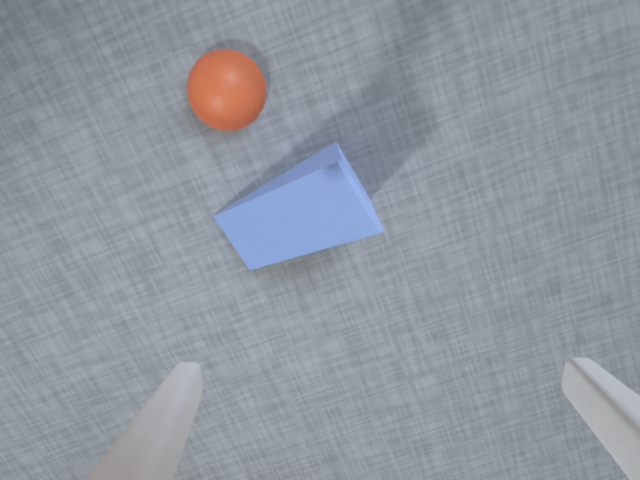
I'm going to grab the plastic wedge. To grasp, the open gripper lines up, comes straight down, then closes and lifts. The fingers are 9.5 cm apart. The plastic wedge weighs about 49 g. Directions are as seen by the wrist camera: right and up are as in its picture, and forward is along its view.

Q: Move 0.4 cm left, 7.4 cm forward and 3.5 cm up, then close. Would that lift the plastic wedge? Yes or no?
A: No

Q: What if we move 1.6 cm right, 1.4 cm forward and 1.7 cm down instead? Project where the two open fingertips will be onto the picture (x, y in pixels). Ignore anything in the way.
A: (267, 421) and (592, 417)

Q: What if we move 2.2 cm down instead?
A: (201, 460) and (563, 455)
